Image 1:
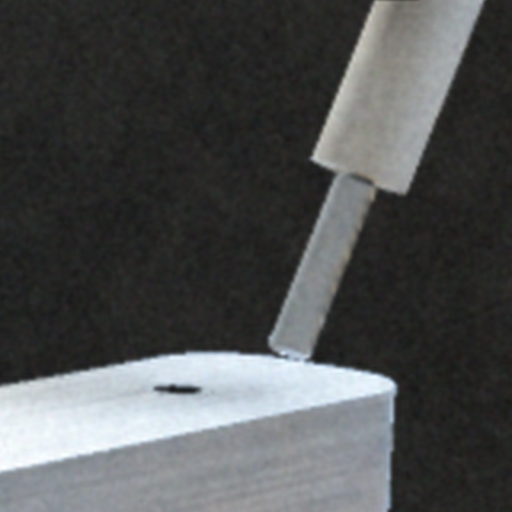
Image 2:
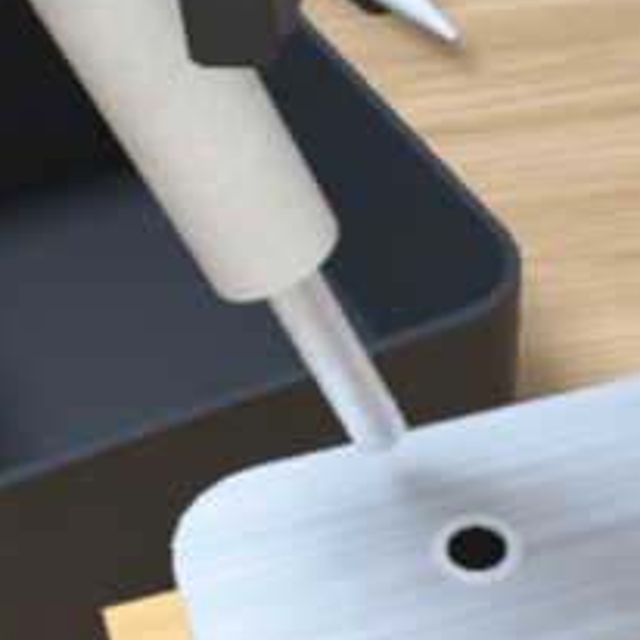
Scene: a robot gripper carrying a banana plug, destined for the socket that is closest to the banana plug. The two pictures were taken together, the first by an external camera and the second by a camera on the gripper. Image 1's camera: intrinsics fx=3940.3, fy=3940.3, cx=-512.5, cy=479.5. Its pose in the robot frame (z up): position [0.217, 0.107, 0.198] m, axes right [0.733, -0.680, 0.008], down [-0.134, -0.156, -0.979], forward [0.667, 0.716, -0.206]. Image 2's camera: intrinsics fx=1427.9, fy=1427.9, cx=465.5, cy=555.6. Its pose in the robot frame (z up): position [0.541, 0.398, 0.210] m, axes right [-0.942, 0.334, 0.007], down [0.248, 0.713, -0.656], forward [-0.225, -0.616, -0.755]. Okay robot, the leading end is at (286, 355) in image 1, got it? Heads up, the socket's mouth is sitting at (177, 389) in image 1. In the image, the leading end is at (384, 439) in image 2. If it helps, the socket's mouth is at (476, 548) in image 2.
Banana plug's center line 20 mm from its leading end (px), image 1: (366, 156)
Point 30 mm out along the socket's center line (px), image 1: (191, 73)
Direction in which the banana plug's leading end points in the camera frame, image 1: [-0.36, 0.93, 0.07]
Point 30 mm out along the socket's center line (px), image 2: (483, 209)
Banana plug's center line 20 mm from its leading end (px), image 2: (260, 230)
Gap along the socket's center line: 4 mm
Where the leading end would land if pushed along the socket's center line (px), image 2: (386, 476)
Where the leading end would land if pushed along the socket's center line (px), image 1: (284, 398)
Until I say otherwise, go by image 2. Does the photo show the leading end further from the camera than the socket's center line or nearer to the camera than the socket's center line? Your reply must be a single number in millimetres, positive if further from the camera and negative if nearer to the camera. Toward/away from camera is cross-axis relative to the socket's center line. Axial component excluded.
8
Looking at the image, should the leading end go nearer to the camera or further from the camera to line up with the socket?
Nearer
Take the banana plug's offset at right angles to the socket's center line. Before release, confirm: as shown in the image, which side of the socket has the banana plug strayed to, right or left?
Left
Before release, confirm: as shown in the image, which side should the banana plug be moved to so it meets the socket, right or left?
Right
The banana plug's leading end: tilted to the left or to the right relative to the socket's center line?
Right
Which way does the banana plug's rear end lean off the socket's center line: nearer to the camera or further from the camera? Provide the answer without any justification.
Further
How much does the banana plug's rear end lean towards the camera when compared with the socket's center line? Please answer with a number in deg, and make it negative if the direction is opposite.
-2
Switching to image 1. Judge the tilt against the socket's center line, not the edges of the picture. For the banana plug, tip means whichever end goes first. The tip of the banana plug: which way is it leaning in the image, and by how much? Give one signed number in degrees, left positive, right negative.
19°
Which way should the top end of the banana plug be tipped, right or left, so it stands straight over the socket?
It should be tipped left.
